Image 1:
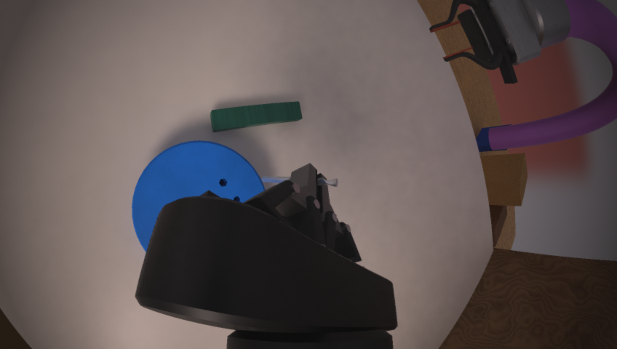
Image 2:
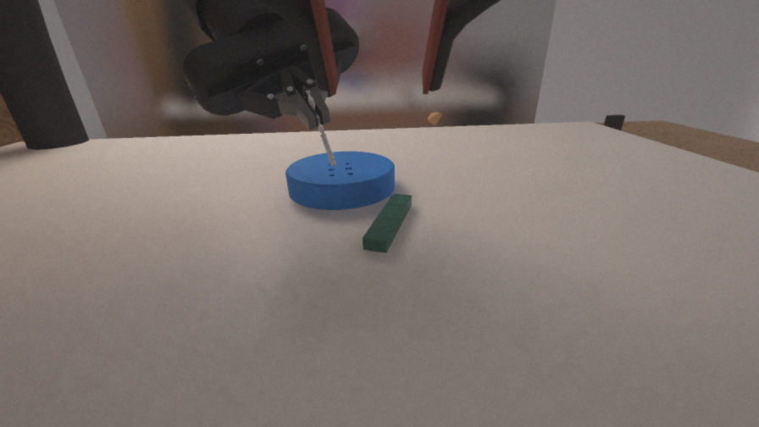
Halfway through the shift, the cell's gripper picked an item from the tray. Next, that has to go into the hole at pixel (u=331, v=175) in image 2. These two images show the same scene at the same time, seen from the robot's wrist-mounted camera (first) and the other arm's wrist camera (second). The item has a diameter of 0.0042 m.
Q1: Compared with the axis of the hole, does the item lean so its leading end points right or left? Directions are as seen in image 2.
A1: right
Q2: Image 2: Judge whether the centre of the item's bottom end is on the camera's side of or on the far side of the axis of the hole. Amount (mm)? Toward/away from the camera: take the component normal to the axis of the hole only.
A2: camera's side, 21 mm
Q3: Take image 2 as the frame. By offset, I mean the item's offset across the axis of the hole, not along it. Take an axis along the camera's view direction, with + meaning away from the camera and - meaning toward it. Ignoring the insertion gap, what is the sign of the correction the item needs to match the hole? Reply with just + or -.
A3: +
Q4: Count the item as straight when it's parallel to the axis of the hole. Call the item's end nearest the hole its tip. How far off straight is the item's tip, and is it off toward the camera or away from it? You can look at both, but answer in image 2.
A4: 14°, away from the camera
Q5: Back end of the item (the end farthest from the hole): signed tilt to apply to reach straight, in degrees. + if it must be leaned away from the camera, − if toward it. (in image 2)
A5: 14°
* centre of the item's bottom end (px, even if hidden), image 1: [263, 179]
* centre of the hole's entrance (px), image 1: [237, 199]
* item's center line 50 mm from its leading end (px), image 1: [319, 181]
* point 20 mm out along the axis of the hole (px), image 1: [243, 202]
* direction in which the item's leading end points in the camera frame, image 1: [-0.74, -0.02, 0.68]
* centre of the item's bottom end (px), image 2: [333, 164]
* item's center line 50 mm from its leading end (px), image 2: [312, 106]
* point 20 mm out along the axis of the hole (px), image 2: [329, 153]
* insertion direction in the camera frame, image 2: [0.02, 0.90, 0.44]
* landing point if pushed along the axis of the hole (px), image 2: [335, 183]
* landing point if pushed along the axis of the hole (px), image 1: [256, 179]
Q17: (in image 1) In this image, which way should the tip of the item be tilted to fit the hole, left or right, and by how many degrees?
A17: Right, 18 degrees
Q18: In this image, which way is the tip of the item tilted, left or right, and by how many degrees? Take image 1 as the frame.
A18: Left, 18 degrees
